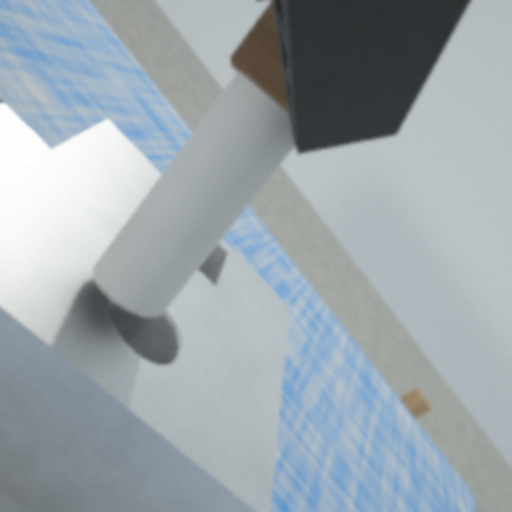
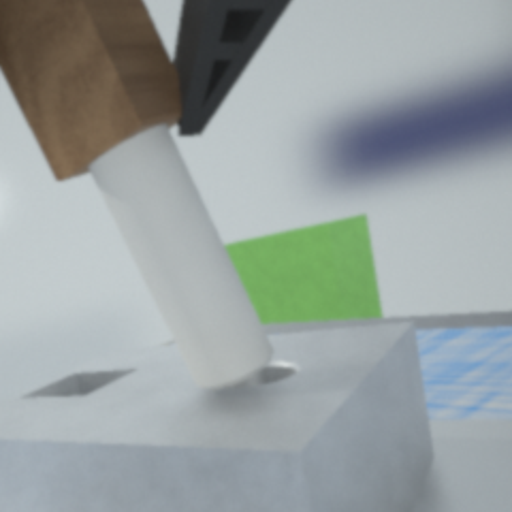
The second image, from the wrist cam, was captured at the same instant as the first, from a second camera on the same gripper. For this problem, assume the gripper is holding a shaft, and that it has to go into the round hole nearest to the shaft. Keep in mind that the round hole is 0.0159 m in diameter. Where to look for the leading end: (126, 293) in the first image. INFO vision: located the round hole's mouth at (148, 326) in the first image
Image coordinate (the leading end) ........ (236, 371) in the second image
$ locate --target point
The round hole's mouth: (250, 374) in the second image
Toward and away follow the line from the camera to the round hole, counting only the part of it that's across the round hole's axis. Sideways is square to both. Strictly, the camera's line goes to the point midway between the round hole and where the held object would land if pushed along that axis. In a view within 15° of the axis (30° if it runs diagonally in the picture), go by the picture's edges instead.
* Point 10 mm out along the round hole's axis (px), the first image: (186, 295)
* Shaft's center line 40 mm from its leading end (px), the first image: (266, 110)
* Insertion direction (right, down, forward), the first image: [-0.77, 0.56, 0.30]
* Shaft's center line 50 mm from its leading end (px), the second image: (103, 99)
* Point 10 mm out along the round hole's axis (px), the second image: (240, 321)
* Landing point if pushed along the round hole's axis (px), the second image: (239, 386)
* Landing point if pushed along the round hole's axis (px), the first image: (116, 302)
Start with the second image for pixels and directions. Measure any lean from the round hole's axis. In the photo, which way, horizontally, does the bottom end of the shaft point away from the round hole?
Right
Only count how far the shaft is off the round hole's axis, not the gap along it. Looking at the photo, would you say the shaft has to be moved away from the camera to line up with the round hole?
Yes
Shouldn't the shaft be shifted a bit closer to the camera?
No
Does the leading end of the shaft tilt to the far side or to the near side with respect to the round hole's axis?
Far side
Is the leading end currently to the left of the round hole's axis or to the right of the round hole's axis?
Left
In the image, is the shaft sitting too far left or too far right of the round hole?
Left
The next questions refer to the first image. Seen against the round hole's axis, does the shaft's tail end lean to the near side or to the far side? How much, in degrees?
Far side, 9 deg
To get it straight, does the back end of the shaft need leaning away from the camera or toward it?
Toward the camera
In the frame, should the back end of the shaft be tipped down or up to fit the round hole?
down
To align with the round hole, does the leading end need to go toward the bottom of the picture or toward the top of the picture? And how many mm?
Down, 7 mm
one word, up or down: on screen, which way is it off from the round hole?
up
